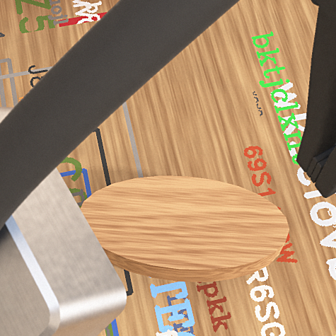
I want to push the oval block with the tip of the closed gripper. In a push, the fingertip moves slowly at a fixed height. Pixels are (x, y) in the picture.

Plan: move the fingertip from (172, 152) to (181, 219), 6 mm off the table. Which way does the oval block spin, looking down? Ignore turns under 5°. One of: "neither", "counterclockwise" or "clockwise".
neither
